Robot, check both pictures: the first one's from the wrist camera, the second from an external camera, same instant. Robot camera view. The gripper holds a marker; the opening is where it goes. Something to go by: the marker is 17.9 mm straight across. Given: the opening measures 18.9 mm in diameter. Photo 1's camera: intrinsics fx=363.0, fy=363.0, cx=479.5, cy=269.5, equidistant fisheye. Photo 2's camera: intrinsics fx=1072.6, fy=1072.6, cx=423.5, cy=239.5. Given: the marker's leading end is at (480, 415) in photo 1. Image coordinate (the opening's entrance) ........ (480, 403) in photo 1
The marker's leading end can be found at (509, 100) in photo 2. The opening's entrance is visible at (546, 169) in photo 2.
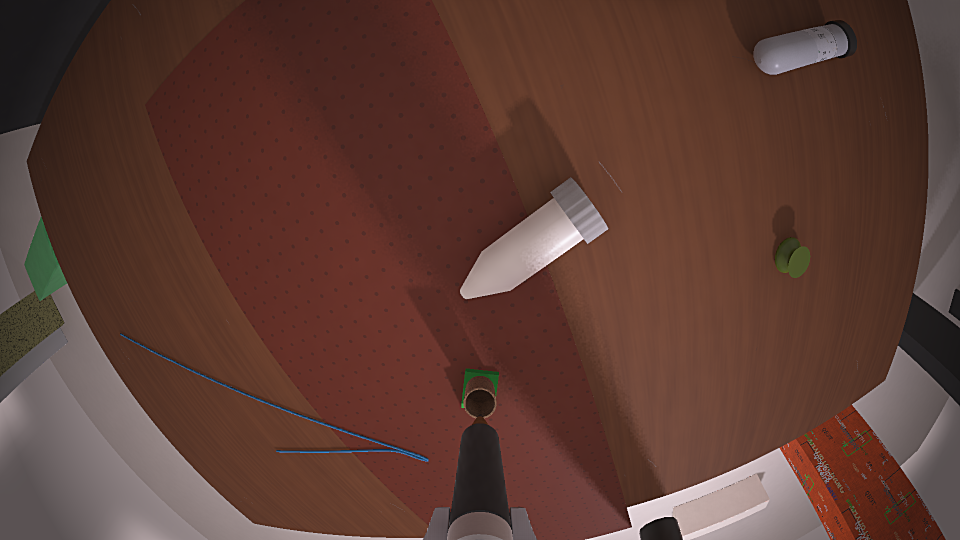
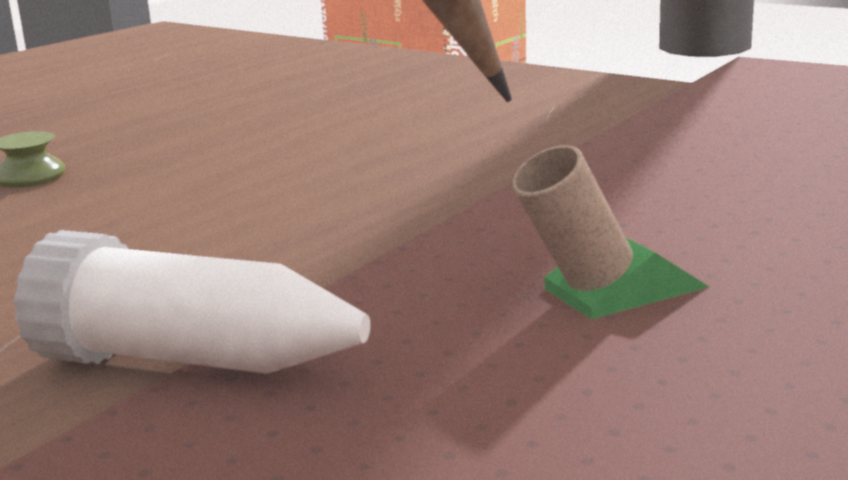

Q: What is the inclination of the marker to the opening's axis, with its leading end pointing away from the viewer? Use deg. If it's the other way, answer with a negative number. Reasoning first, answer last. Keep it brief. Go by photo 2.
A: If it were straight, the marker would be seen about 63° from end-on
It's seen about 63° from end-on
Its rear end leans 63 - 63 = 0°
=> 0
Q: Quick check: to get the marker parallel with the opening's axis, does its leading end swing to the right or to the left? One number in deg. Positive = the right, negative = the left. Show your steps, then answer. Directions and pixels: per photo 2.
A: Leading end at (509, 100)
30 mm back along its center line: (458, 6)
If it were straight, that would be at (458, 6)
The difference has a component of 0.1 px to the right
At about 4.0 px/mm, that's 0.1 / 4.0 = 0.0 mm
Its rear end leans asin(0.0 / 30) = 0° that way
=> 0
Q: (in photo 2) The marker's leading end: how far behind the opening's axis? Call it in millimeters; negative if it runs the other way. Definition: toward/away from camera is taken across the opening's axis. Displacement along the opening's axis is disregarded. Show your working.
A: Photo 2: leading end at (509, 100), opening at (546, 169)
Photo 1: leading end at (480, 415), opening at (480, 403)
Let g be the gap along the axis, d the offset away from photo 2's camera, and s the offset to the right in photo 2
s ≈ 0.2 mm
In photo 2 it looks 20.9 mm out along the axis: 0.86 g + 0.51 d = 20.9
In photo 1 it looks 0.0 mm across the axis (right is positive): 0.89 d - 0.45 s = 0.0
Solving: g = 24.2 mm, d = 0.1 mm
=> +0.1
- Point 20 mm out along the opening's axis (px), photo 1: (480, 412)
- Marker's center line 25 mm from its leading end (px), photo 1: (480, 430)
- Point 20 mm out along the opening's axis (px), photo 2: (515, 113)
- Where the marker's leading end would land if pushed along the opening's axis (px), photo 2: (546, 168)
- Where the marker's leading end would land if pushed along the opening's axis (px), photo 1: (480, 403)
